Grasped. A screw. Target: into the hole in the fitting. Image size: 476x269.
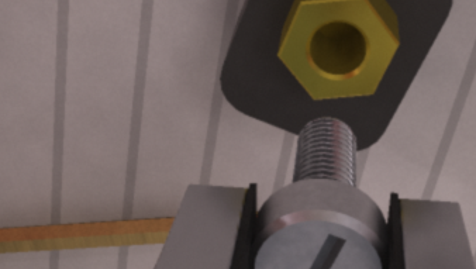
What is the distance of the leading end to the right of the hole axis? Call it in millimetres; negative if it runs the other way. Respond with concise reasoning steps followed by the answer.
Leading end at [326, 142], hole at [337, 50]
Gap along the axis ≈ 25.0 mm
Pushed straight in, it lands at [332, 63]
Its miss has a component of 4.8 px left
Scale that way ≈ 6.34 px/mm
Offset = 4.8 / 6.34 = 0.8 mm
Answer: -0.8
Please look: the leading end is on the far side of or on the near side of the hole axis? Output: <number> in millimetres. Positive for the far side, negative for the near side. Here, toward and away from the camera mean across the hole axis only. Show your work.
Leading end at [326, 142], hole at [337, 50]
Gap along the axis ≈ 25.0 mm
Pushed straight in, it lands at [332, 63]
Its miss has a component of 12.9 px to the far side
Scale that way ≈ 5.88 px/mm
Offset = 12.9 / 5.88 = 2.2 mm
Answer: 2.2
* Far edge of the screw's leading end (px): [325, 166]
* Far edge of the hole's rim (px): [336, 76]
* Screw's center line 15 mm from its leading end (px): [322, 205]
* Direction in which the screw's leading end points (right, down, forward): [0.05, -0.57, 0.82]
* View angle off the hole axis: 24°
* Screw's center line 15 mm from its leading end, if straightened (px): [322, 205]
